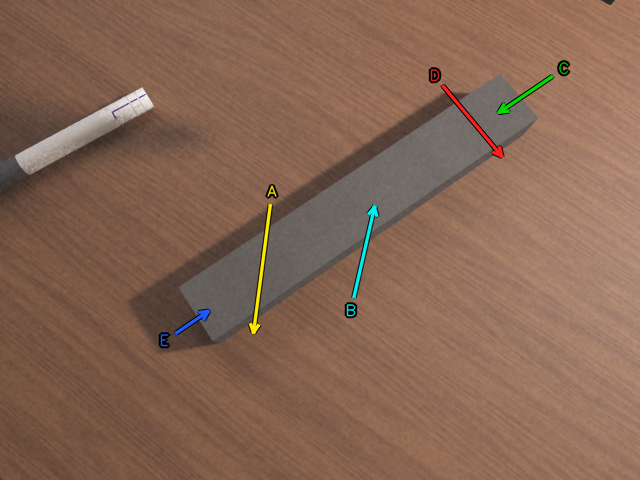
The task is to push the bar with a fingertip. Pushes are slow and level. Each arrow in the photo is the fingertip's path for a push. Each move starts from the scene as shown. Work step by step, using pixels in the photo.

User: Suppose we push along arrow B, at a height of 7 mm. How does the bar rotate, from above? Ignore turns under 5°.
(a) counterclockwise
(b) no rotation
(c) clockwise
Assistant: Center of mass: [363, 205]
Path: [353, 297] to [374, 207]
Looking along the push, its line passes 8 mm right of the center of mass.
The fingertip meets that side 48° from head-on, so it slides along it, and the force ends up near the center of mass.
Answer: b

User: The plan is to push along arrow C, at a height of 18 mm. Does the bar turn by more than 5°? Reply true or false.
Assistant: Center of mass: [363, 205]
Path: [551, 76] to [499, 112]
The line of the push goes through the center of mass.
That leaves almost no lever to turn it.
Answer: false

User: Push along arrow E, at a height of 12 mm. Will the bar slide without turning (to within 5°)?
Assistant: Center of mass: [363, 205]
Path: [176, 332] to [208, 311]
The line of the push goes through the center of mass.
That leaves almost no lever to turn it.
Answer: Yes.
